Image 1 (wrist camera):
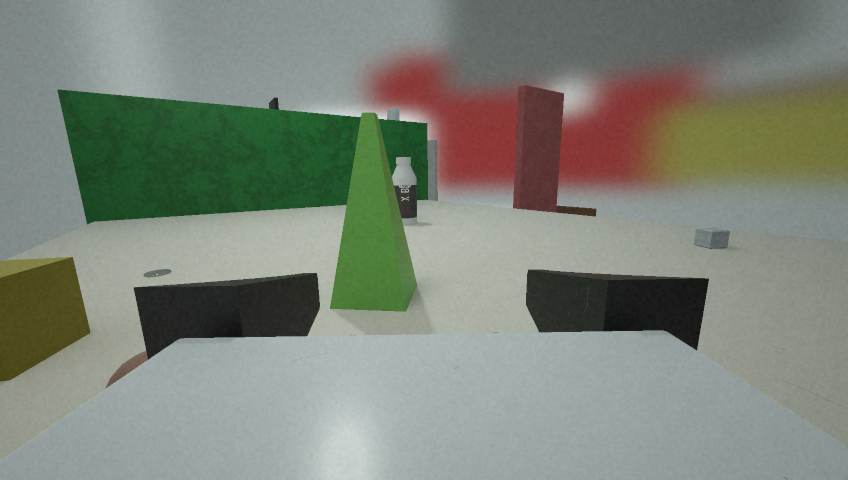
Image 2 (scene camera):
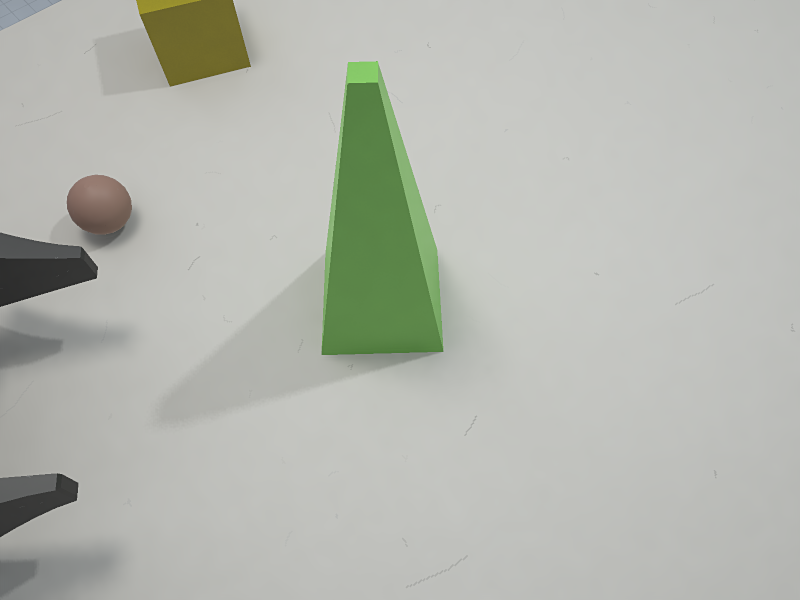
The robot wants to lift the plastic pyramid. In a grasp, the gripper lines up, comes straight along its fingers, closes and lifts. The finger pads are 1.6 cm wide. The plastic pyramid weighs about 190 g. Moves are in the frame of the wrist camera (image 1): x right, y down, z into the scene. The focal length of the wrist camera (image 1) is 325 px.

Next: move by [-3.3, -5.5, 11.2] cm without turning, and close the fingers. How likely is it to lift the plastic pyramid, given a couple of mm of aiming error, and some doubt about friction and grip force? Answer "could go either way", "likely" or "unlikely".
likely

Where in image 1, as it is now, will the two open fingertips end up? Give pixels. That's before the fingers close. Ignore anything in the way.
[322, 198] and [439, 196]

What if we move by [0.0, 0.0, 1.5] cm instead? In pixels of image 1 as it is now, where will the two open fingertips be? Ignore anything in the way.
[328, 285] and [516, 282]

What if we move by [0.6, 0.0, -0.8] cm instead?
[327, 293] and [547, 289]

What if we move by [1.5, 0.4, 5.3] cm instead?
[372, 283] and [524, 280]

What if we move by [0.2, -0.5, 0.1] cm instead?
[324, 277] and [530, 274]

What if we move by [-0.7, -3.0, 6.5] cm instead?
[341, 228] and [484, 225]

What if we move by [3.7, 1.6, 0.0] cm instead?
[402, 325] and [609, 322]

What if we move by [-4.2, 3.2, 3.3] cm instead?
[261, 338] and [430, 336]

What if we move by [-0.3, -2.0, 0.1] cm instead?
[312, 245] and [519, 242]
